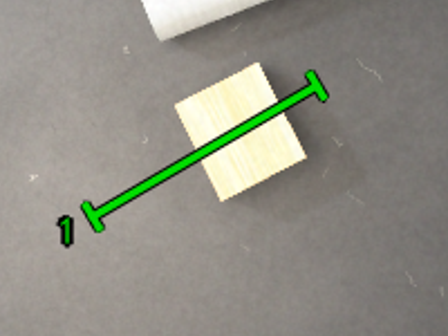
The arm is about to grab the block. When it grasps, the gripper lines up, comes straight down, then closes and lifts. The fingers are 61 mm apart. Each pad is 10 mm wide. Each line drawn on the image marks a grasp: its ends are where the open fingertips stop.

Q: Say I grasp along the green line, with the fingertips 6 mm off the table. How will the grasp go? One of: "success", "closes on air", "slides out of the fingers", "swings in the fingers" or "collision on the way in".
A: success
